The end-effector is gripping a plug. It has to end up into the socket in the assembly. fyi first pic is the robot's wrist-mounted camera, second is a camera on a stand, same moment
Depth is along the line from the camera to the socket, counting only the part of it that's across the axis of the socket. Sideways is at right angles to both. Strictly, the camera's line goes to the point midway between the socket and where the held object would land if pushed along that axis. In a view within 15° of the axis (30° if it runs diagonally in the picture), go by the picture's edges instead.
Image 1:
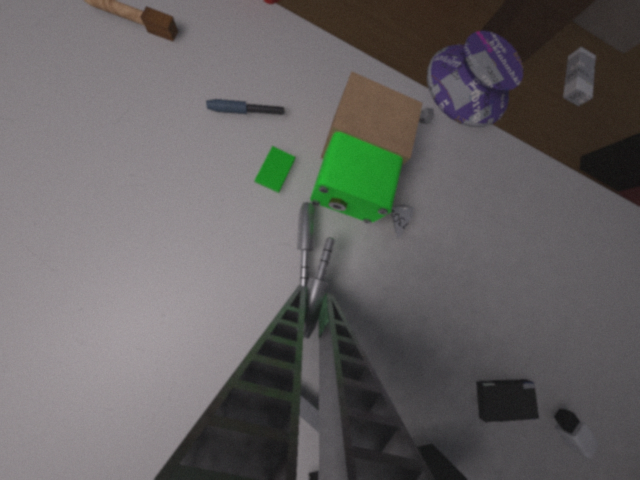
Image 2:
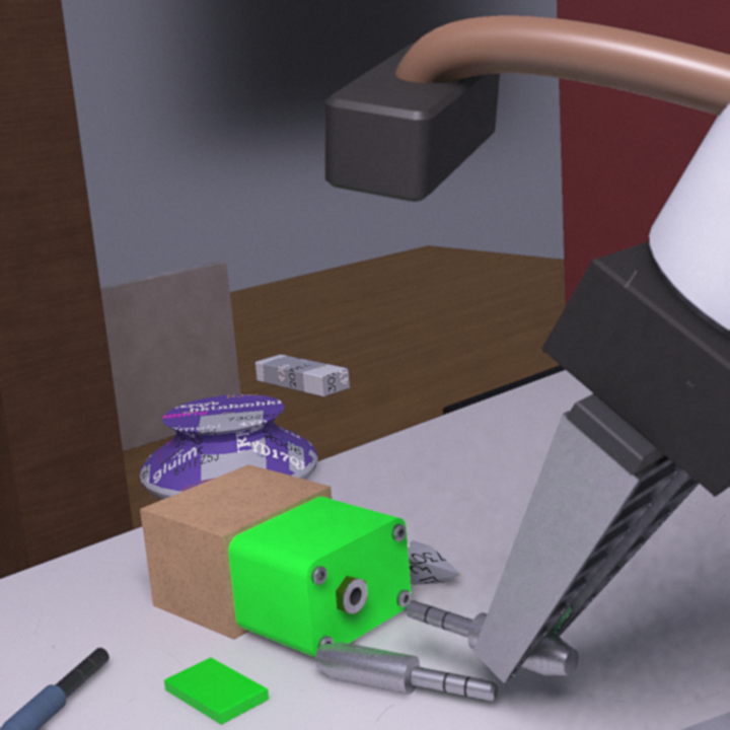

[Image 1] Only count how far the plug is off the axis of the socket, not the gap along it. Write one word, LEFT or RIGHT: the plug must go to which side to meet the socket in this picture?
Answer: LEFT

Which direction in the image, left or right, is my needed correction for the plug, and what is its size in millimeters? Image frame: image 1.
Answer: Left, 2 mm

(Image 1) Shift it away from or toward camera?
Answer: Away

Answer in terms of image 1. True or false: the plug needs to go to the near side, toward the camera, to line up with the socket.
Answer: False
